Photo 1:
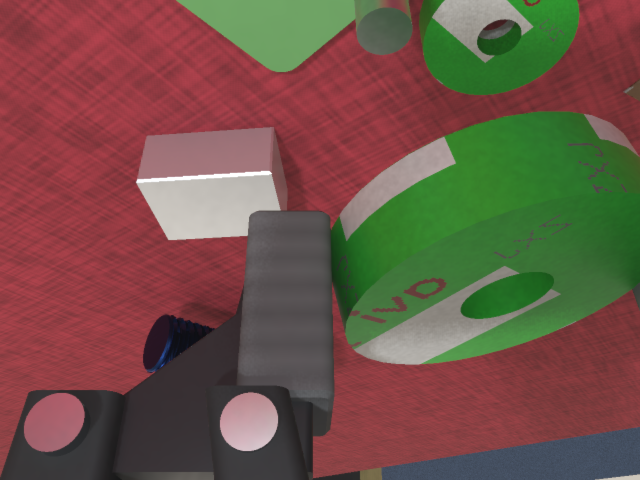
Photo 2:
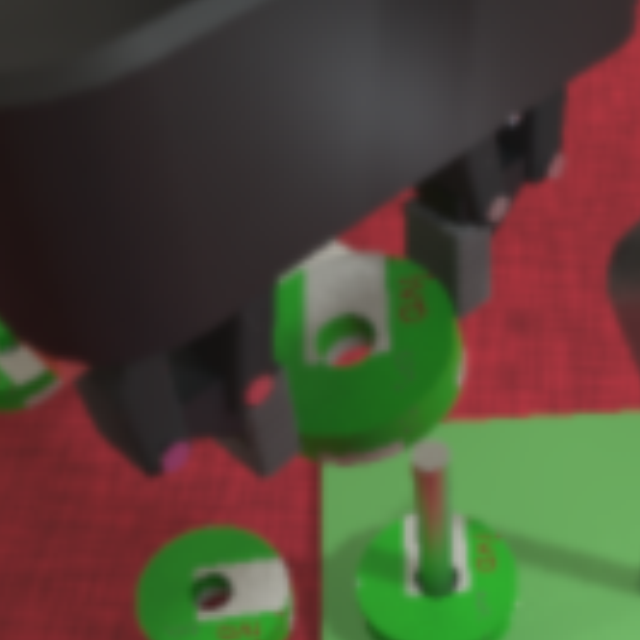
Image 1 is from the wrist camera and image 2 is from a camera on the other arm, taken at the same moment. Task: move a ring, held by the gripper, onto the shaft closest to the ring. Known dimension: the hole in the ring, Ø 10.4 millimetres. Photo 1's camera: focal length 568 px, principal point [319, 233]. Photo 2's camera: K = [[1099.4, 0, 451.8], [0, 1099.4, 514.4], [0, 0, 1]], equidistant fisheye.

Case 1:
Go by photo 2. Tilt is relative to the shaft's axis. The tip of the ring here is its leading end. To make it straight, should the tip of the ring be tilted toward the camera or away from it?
The tip should be tilted 8° toward the camera.

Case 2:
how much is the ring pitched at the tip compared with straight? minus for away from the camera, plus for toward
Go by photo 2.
-8°

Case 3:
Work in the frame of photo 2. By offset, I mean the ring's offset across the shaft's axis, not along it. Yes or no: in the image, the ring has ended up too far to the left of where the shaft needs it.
Yes

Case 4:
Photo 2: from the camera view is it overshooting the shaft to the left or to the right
to the left

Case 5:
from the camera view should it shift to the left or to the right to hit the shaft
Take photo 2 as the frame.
to the right

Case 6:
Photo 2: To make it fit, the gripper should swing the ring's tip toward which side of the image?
Left

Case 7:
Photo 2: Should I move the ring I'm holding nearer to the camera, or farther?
I should move it farther.

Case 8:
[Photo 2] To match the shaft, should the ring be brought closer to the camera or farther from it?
Farther
